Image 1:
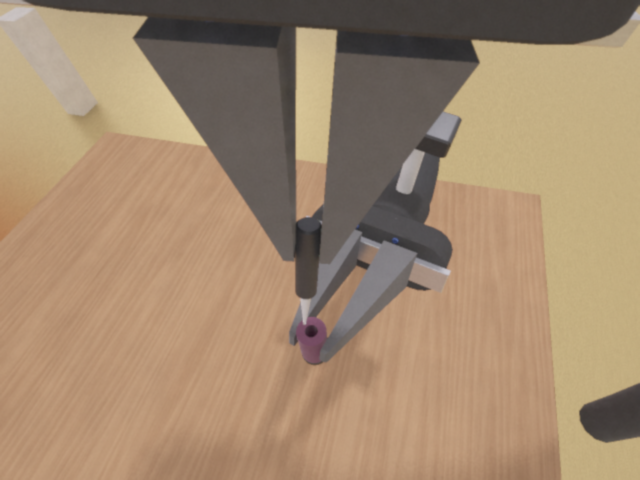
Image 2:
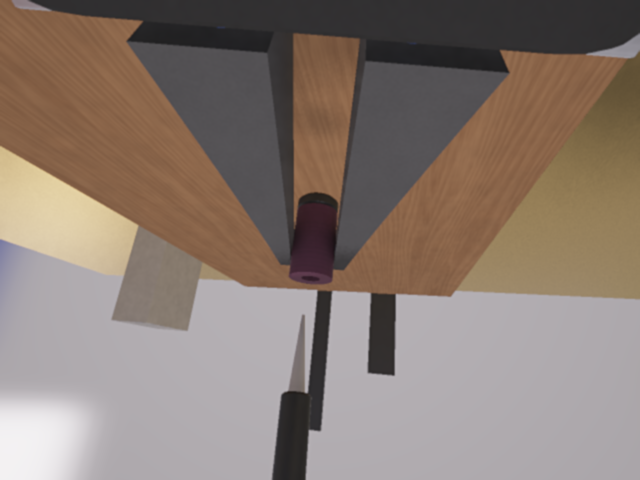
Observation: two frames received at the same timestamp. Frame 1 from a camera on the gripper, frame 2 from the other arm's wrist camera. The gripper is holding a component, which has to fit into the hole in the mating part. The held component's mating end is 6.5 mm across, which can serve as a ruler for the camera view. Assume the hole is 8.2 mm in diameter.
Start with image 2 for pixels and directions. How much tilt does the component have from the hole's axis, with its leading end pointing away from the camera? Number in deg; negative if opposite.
+10
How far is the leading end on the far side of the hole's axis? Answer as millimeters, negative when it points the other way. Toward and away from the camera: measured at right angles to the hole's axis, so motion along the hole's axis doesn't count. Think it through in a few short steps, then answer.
Image 2: leading end at (303, 315), hole at (310, 278)
Image 1: leading end at (304, 323), hole at (311, 331)
Let g be the gap along the axis, d the offset away from image 2's camera, and s the offset to the right in image 2
s ≈ -1.4 mm
In image 2 it looks 15.4 mm out along the axis: 0.96 g + 0.27 d = 15.4
In image 1 it looks 4.8 mm out along the axis: 0.39 g - 0.68 d - 0.62 s = 4.8
Solving: g = 15.2 mm, d = 2.9 mm
Answer: +2.9
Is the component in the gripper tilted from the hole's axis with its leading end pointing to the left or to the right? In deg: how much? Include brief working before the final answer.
Leading end at (303, 315)
50 mm back along its center line: (290, 455)
If it were straight, that would be at (288, 452)
The difference has a component of 2.6 px to the right
At about 2.84 px/mm, that's 2.6 / 2.84 = 0.9 mm
Its tail end leans asin(0.9 / 50) = 1° that way, so its leading end points to the left
Answer: Left, 1°
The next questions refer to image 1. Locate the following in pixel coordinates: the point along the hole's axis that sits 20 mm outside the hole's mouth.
(308, 317)
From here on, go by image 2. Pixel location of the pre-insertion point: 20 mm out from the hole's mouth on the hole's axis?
(305, 326)
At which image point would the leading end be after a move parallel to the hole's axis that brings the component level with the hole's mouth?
(307, 280)
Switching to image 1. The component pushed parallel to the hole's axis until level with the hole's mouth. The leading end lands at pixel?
(306, 333)
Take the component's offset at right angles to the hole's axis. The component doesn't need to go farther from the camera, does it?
Yes, it does.
